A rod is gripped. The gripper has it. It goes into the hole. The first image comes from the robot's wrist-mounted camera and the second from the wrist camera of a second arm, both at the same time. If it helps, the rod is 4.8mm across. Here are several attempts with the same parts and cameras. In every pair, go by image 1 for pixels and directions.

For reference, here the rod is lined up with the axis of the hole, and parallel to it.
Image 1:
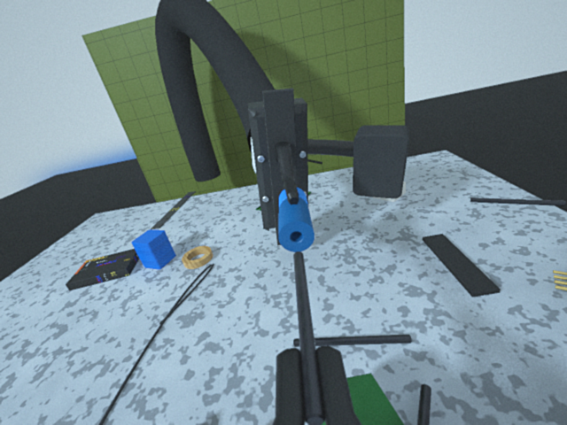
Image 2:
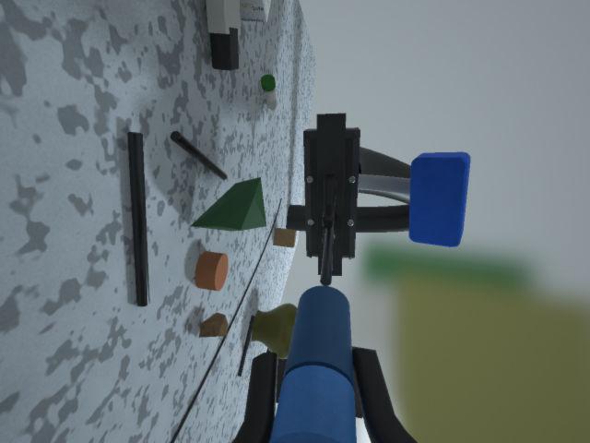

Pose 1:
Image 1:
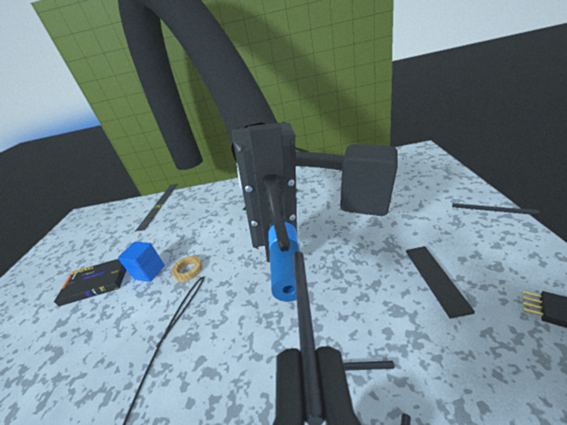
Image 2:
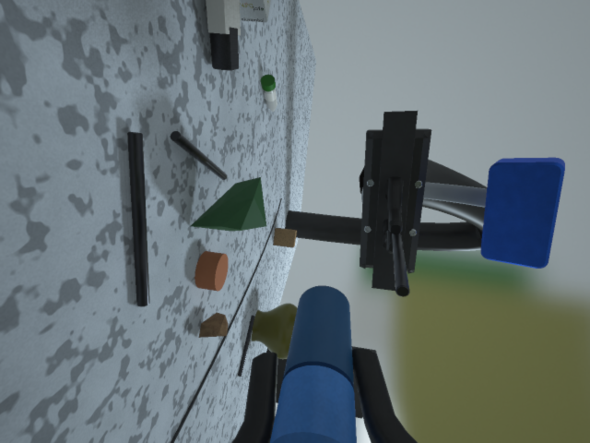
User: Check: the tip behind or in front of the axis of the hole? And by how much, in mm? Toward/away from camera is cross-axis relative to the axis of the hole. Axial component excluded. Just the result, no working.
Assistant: In front, 27.4 mm
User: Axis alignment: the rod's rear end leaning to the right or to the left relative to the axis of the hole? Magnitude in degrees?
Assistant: Left, 3 degrees
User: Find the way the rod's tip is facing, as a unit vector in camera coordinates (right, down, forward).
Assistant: [-0.01, -0.43, 0.90]

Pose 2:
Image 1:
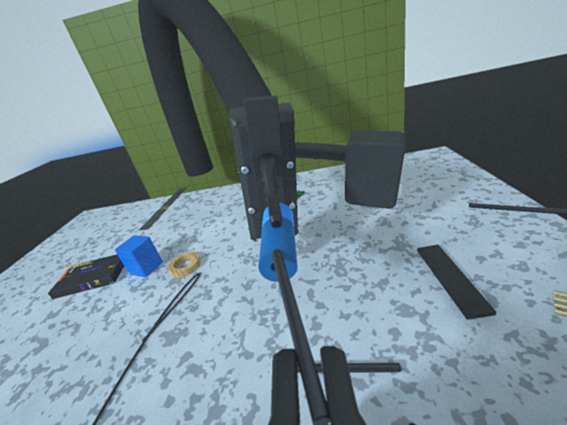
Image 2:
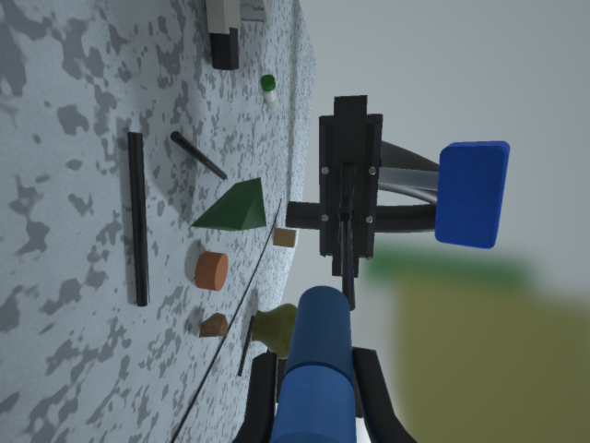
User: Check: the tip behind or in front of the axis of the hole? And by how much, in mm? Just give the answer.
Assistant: In front, 8.9 mm
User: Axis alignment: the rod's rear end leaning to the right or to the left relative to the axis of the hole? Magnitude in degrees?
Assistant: Right, 10 degrees
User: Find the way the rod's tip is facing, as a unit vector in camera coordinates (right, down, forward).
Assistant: [-0.18, -0.46, 0.87]

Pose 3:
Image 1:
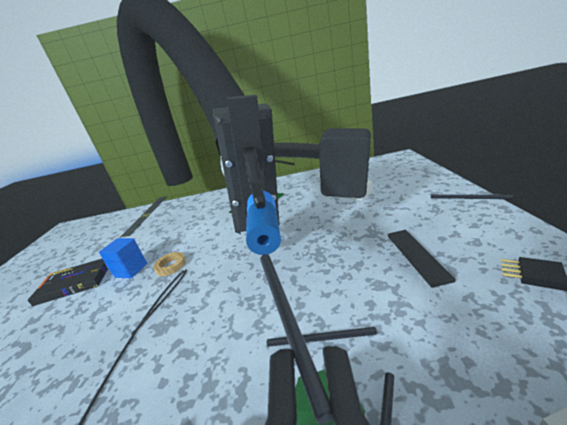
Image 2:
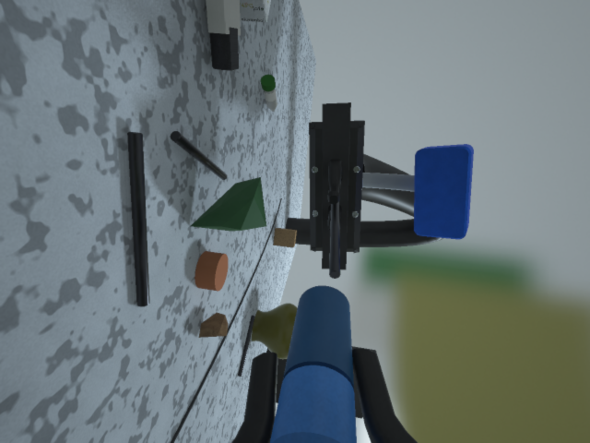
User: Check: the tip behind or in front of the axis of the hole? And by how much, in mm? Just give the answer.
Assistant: In front, 3.7 mm
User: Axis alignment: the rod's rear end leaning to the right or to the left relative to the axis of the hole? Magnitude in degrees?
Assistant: Right, 10 degrees
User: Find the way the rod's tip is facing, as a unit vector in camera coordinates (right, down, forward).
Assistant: [-0.27, -0.42, 0.87]

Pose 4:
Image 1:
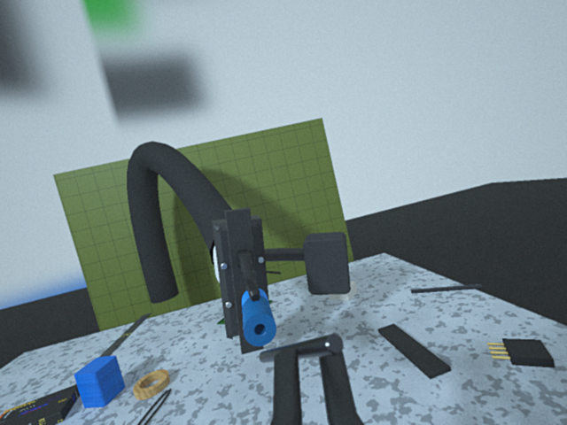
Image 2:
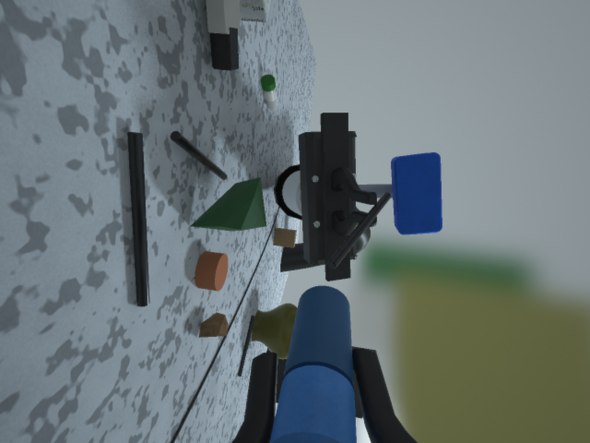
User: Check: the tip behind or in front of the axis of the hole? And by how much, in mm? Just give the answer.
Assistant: In front, 1.9 mm
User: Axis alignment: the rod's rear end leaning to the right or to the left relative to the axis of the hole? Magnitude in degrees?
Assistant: Right, 15 degrees
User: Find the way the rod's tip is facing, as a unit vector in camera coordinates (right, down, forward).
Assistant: [-0.31, 0.48, 0.82]

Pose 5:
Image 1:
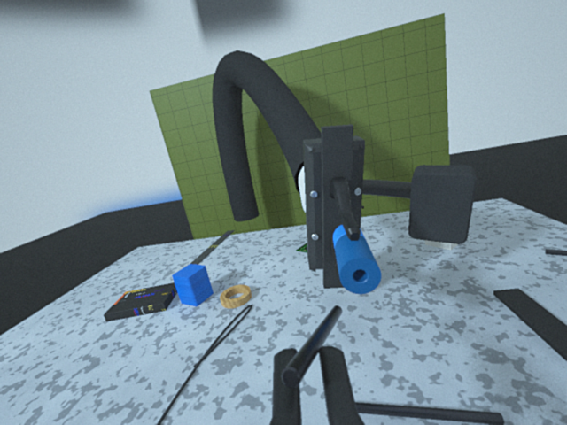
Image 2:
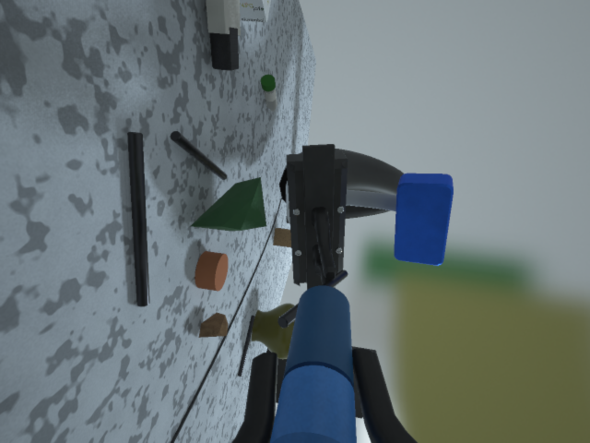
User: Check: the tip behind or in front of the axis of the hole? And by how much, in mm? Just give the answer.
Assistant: Behind, 14.3 mm
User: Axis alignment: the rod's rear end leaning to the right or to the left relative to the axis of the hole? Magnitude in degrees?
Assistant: Left, 9 degrees
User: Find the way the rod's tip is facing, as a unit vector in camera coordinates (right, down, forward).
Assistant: [0.34, 0.10, 0.93]
